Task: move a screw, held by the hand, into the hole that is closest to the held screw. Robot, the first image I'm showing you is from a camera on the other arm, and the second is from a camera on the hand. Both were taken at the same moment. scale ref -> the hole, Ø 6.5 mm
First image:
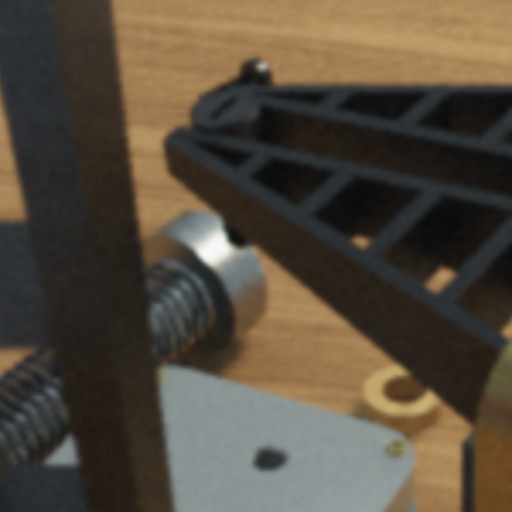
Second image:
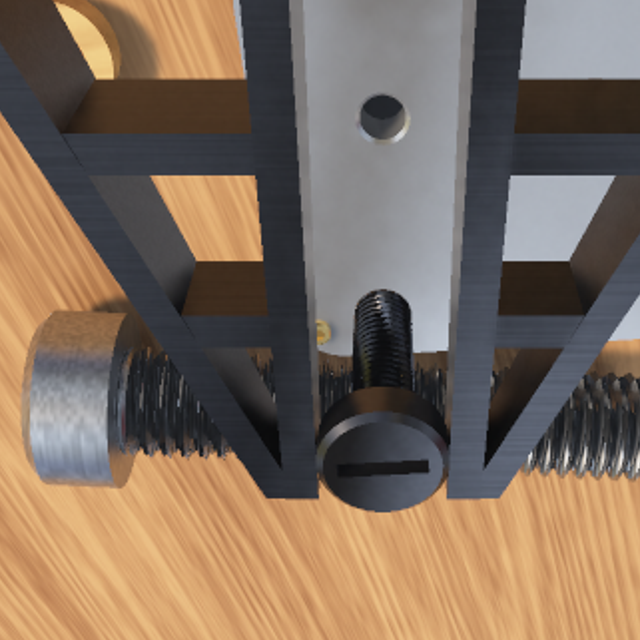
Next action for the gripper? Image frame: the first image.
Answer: It's lined up and straight, so slide it straight in.
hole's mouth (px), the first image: (268, 458)
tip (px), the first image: (240, 240)
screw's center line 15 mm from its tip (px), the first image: (230, 160)
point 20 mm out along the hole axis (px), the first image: (258, 377)
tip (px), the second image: (382, 312)
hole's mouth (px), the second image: (382, 119)
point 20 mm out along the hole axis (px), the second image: (383, 183)
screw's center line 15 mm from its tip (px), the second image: (382, 402)
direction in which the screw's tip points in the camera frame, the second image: [0.00, -0.61, 0.79]
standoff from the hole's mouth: 49.3 mm
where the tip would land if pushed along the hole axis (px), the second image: (381, 120)
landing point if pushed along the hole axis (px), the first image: (268, 457)
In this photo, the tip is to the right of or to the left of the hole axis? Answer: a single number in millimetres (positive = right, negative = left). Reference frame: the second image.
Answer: -0.2
